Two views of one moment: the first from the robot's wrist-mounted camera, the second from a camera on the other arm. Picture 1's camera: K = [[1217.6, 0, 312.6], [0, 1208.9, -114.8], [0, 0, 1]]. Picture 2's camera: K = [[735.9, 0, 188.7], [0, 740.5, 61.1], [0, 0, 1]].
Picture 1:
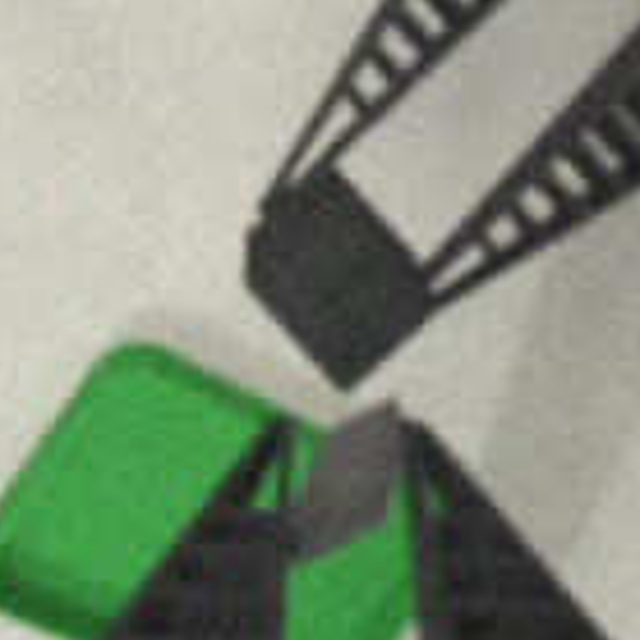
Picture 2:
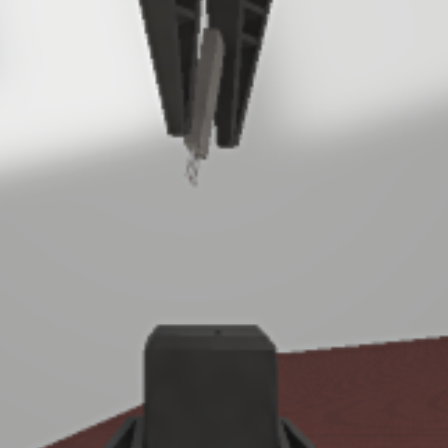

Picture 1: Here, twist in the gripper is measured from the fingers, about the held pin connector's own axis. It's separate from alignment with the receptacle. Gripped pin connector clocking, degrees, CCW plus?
+32°
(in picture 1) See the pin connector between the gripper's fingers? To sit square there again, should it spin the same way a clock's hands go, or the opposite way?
It should spin the same way as a clock's hands, by 32°.
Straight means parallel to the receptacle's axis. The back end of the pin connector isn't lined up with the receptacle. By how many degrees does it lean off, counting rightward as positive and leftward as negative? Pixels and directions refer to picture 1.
-11°
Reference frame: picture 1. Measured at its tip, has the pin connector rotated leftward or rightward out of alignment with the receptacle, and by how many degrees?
Rightward, 11°
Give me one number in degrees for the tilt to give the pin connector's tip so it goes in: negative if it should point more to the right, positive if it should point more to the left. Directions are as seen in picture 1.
+11°
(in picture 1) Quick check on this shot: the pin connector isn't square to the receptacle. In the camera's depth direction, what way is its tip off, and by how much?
Away from the camera, 5°
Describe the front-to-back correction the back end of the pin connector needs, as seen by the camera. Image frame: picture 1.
Leaning away from the camera
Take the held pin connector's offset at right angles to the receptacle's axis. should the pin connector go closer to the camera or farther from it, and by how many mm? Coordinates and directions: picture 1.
closer to the camera, 7.0 mm
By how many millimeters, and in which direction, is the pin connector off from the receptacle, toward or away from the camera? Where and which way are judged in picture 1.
7.0 mm away from the camera
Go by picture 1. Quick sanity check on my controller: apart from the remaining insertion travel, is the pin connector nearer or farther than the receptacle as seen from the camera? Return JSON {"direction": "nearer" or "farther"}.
{"direction": "farther"}
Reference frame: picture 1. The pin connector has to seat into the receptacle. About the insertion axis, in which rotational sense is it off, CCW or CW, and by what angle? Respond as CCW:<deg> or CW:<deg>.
CW:11
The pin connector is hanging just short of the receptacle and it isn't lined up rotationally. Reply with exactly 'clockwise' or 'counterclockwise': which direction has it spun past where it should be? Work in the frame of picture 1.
clockwise
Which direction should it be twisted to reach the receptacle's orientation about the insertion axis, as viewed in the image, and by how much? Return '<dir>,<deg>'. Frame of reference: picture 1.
counterclockwise,11
